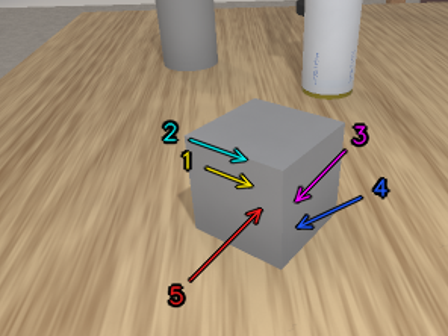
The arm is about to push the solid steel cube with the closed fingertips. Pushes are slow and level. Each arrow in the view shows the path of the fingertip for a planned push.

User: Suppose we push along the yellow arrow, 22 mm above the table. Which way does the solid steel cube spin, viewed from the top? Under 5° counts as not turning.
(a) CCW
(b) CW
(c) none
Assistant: c

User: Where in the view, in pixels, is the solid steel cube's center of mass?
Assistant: (267, 177)

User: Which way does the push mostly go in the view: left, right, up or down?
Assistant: right
